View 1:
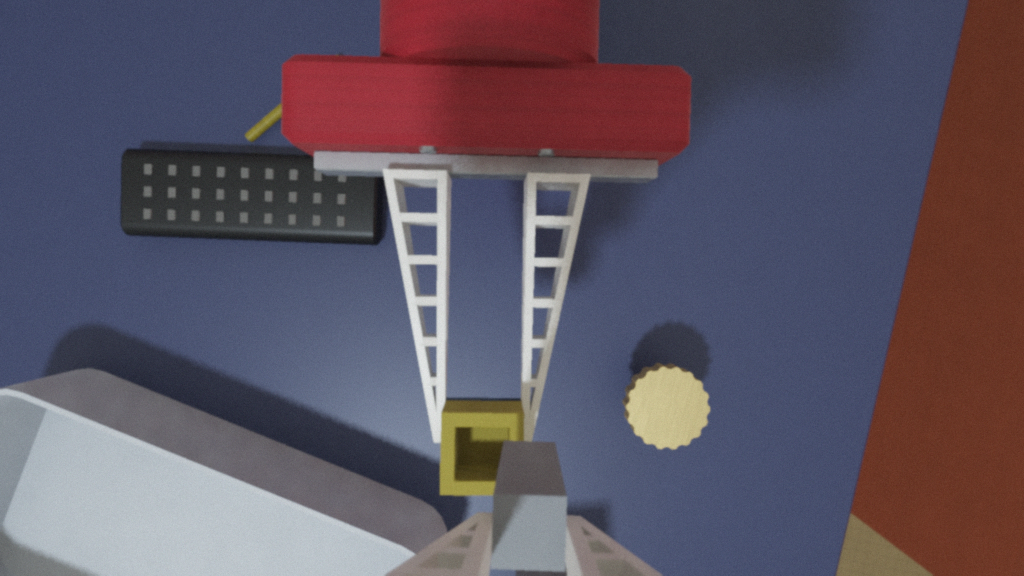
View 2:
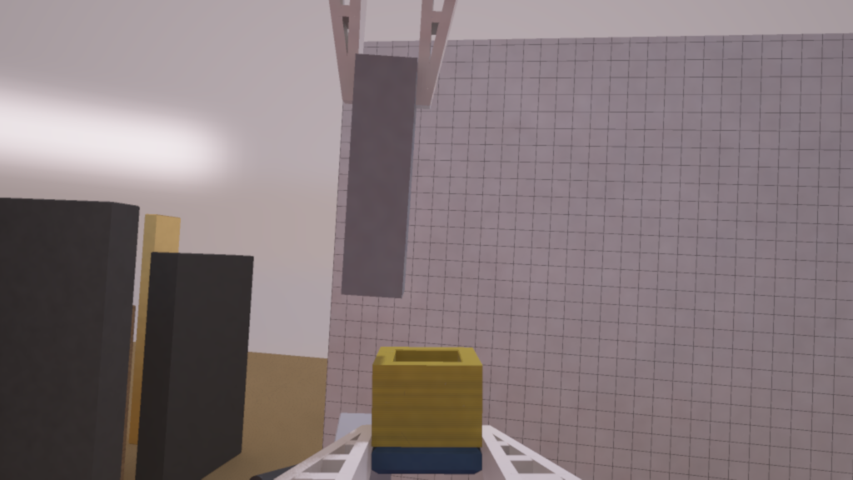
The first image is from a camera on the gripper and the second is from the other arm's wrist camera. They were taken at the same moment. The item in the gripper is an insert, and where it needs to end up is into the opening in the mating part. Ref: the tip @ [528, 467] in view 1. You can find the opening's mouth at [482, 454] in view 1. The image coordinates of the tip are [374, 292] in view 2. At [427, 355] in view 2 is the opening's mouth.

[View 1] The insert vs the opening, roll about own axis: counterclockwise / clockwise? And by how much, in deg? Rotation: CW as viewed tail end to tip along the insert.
Clockwise, 1°

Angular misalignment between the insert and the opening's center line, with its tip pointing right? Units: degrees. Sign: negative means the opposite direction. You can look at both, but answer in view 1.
3

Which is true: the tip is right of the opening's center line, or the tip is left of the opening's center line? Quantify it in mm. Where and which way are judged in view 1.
Right, 12.7 mm

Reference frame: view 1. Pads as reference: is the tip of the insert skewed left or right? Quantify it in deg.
0°
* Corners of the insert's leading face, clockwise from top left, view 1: [503, 440], [555, 442], [553, 494], [502, 492]
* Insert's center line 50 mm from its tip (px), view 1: [529, 526]
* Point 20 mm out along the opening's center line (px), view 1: [480, 476]
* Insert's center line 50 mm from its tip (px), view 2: [387, 79]
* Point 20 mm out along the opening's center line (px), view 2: [427, 271]
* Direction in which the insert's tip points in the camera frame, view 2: [-0.07, 1.00, 0.05]
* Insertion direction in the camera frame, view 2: [-0.01, 1.00, -0.03]
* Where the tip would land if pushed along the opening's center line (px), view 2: [373, 355]
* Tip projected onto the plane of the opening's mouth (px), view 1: [525, 451]
